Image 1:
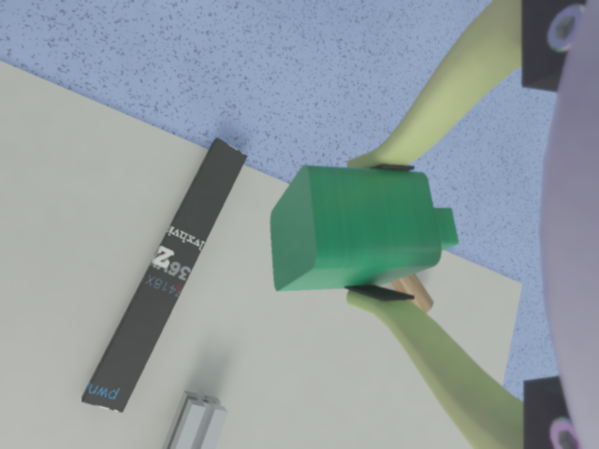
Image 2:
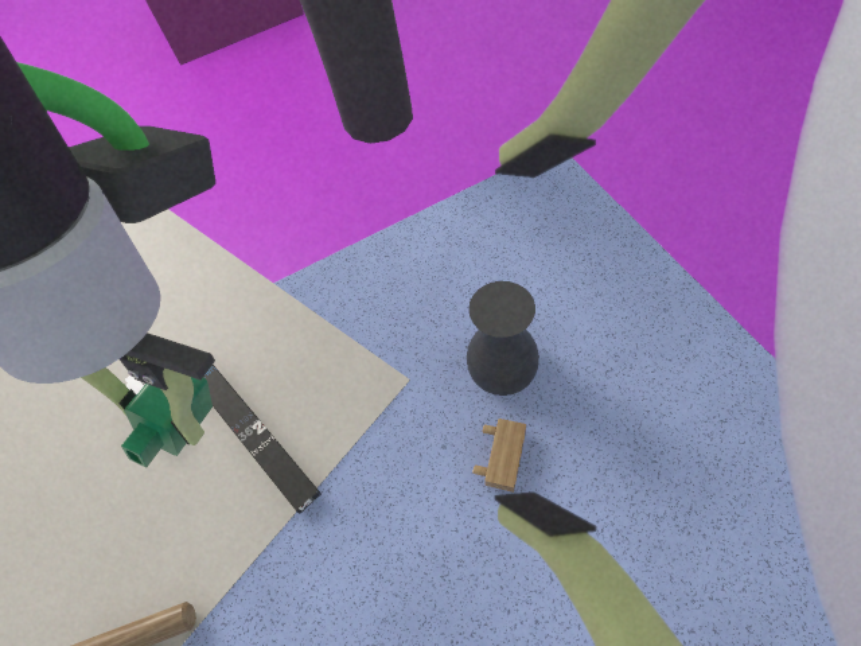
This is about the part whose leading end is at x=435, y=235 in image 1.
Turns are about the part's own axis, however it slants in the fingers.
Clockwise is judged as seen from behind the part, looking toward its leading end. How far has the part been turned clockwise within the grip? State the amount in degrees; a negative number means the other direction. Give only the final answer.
-17
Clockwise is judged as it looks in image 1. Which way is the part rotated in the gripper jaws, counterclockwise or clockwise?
counterclockwise
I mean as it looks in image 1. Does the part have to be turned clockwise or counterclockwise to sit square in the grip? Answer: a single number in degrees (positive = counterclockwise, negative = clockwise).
-17
